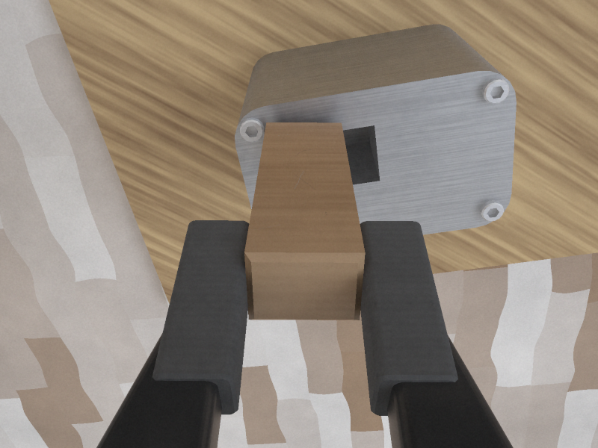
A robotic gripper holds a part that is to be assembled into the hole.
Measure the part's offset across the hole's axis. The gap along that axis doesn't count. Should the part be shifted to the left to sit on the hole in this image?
No
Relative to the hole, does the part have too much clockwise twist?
Yes.
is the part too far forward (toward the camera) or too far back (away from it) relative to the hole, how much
too far forward, 6.2 mm
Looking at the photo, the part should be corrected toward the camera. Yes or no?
No
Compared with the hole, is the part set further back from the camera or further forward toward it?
Further forward
